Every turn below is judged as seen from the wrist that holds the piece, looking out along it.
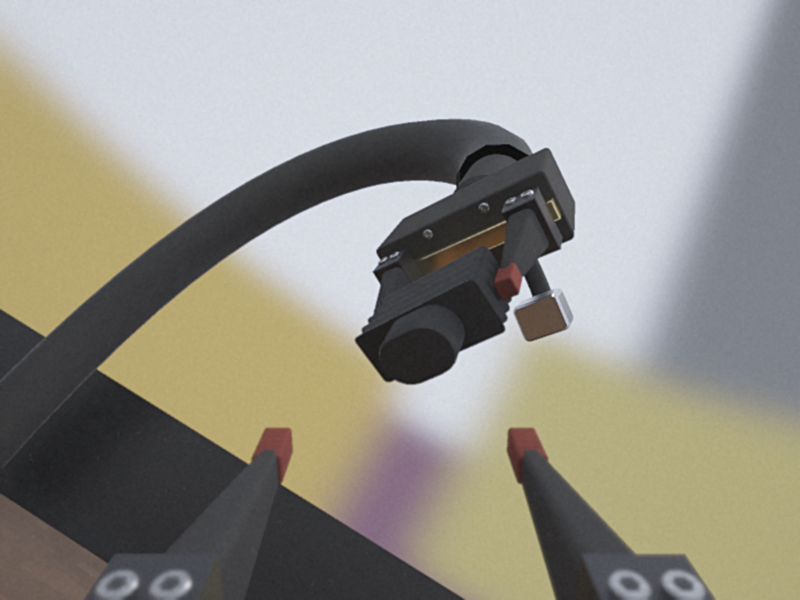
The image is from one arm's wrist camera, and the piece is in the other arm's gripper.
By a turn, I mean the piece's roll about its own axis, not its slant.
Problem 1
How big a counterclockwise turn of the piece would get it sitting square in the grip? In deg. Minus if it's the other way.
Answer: +5

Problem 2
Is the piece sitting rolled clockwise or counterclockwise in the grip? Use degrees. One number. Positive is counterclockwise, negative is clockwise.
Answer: -5
